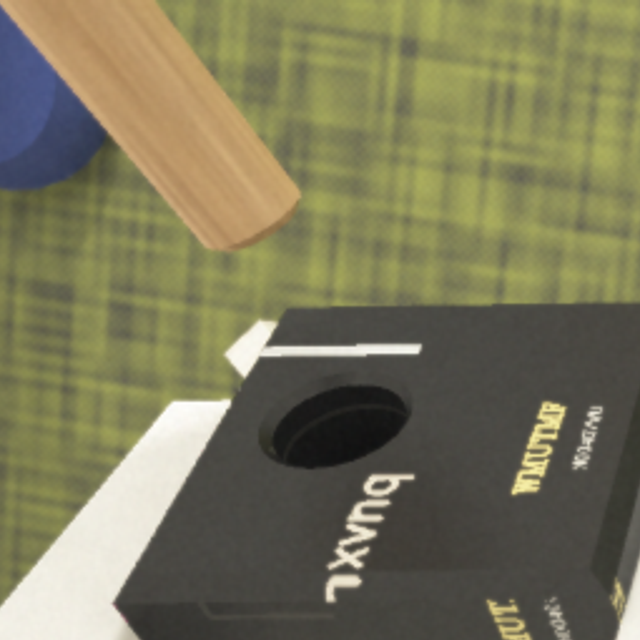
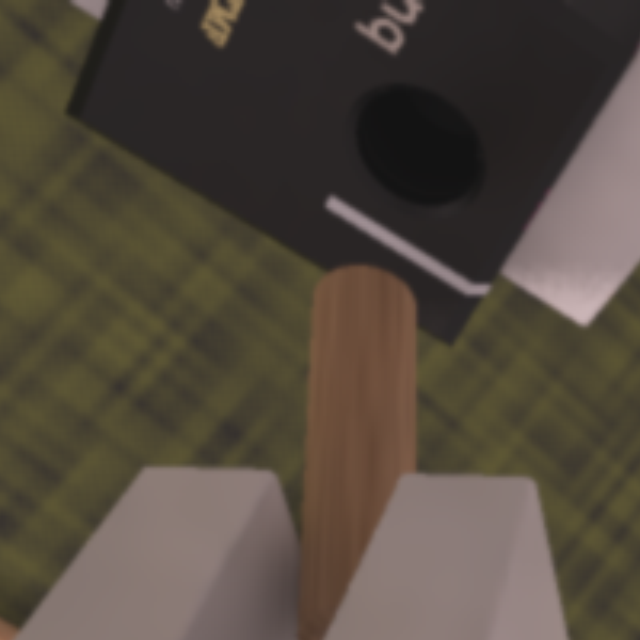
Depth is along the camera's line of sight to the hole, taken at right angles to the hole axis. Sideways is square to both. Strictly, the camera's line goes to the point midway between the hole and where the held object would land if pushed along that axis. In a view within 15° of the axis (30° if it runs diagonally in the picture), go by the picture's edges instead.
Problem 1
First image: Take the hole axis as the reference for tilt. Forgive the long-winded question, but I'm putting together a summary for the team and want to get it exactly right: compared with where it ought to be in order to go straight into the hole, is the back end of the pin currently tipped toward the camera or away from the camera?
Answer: Away
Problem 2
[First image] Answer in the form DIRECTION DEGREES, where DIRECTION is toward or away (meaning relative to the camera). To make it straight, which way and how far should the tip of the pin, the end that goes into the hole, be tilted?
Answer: away 12
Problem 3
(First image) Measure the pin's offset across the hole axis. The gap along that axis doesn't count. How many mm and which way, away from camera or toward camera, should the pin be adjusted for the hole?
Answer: 6 mm toward the camera.
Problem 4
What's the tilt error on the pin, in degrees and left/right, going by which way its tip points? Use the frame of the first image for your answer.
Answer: 13° right
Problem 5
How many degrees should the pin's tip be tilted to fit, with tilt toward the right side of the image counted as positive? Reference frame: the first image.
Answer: -13°
